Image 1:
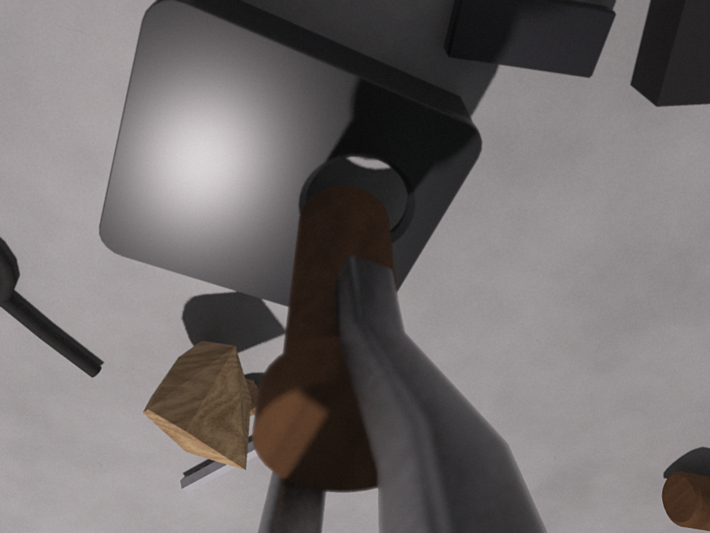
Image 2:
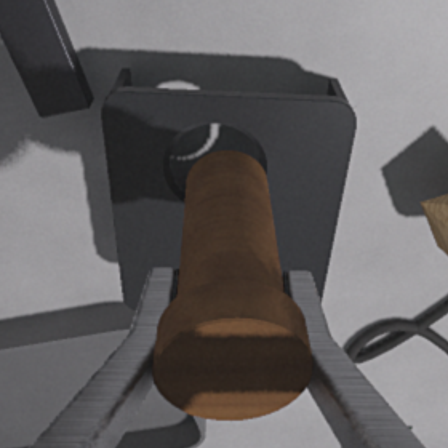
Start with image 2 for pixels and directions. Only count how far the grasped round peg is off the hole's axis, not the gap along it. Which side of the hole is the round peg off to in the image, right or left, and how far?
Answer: Right, 4 mm
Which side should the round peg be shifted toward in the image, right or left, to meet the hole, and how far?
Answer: Left, 4 mm
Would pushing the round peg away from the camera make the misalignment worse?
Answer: Yes
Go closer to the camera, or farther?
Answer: Closer.
